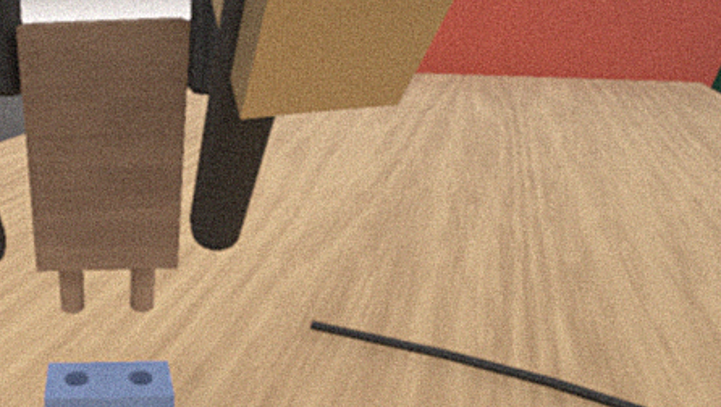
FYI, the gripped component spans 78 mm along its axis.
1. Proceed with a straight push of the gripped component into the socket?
Yes. It's lined up and straight, so slide it straight in.
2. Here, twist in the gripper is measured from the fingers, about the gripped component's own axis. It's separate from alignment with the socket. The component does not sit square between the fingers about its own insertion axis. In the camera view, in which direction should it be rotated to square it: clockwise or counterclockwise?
Clockwise
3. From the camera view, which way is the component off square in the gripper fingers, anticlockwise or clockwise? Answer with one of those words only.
anticlockwise
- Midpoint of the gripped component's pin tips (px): (107, 308)
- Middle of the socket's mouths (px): (108, 378)
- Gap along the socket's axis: 26 mm
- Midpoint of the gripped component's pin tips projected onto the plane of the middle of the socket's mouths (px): (108, 378)
